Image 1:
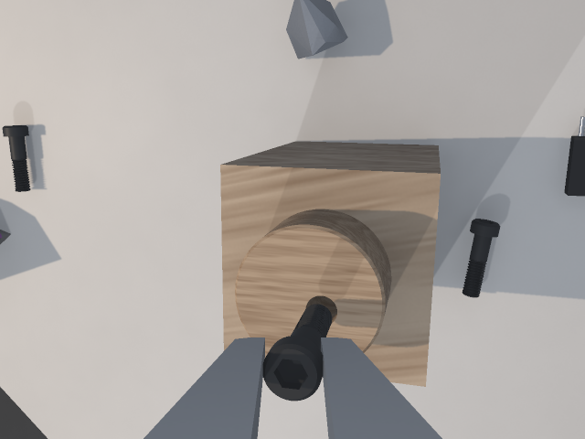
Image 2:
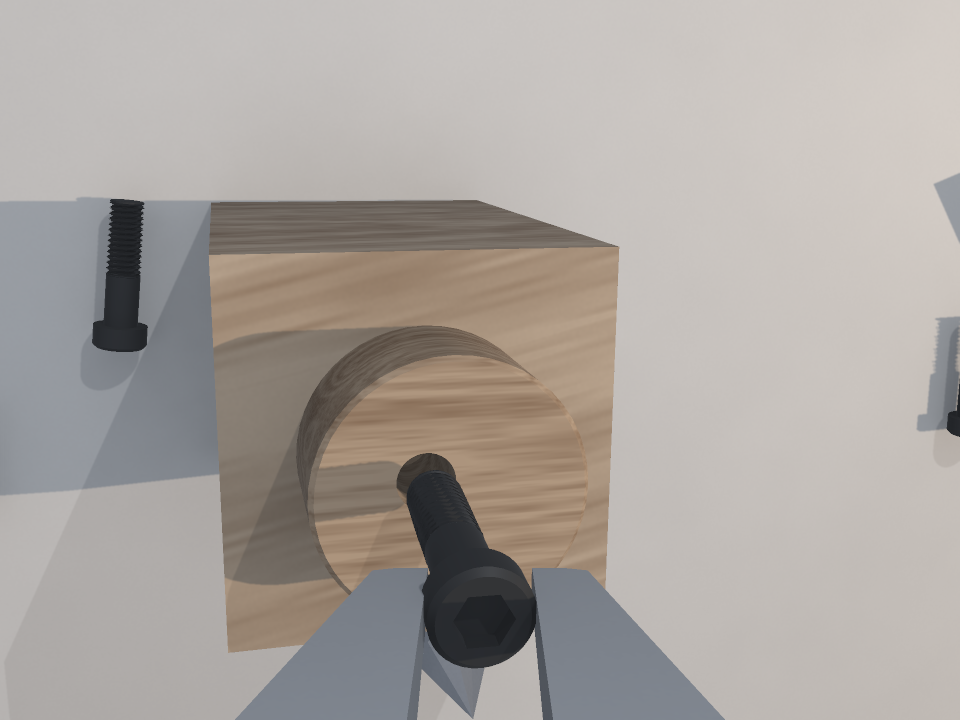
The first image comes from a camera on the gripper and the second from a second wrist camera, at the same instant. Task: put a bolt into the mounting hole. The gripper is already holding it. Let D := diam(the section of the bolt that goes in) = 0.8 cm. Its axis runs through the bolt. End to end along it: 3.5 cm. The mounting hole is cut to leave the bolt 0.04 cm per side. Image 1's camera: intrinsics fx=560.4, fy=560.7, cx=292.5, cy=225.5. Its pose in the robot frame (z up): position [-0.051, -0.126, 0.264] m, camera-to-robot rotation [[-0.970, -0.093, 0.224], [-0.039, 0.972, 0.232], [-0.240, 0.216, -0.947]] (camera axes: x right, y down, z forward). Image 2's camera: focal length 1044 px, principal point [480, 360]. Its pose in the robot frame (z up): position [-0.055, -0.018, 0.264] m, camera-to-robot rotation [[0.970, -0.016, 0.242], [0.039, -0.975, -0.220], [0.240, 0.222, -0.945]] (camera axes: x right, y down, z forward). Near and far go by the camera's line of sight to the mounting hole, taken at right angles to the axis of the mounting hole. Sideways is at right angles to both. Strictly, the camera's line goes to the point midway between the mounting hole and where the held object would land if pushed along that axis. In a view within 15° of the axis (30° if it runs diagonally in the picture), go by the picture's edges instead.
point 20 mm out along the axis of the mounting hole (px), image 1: [305, 341]
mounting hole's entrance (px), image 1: [321, 311]
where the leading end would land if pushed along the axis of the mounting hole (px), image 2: [426, 482]
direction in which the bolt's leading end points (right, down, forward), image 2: [-0.20, -0.27, 0.94]
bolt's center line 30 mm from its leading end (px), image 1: [295, 364]
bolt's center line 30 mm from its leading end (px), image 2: [475, 599]

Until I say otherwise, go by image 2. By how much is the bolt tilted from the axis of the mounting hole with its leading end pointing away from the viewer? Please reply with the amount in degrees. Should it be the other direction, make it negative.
-1
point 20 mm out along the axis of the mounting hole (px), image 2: [456, 534]
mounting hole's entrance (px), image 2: [426, 482]
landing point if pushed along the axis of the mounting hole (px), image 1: [321, 310]
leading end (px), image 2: [433, 495]
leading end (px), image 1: [317, 317]

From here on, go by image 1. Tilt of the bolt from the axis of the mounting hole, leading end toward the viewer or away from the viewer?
away

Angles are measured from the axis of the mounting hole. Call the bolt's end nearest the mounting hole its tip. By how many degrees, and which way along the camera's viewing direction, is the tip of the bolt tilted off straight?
4° away from the camera
